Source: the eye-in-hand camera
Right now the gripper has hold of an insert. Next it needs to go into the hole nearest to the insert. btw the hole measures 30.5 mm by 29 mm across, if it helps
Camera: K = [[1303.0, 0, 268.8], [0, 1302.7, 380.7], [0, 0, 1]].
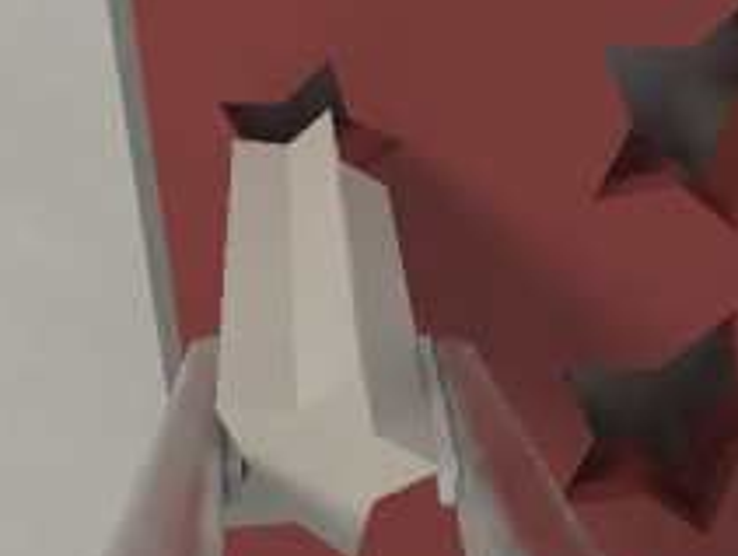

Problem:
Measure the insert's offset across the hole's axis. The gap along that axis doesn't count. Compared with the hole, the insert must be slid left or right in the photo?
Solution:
Right

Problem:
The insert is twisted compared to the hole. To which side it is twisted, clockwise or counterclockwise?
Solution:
Clockwise

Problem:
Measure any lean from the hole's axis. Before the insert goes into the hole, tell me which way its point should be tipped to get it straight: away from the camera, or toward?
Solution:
Toward

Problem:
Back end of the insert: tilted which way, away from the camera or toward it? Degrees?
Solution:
Toward the camera, 2.7°
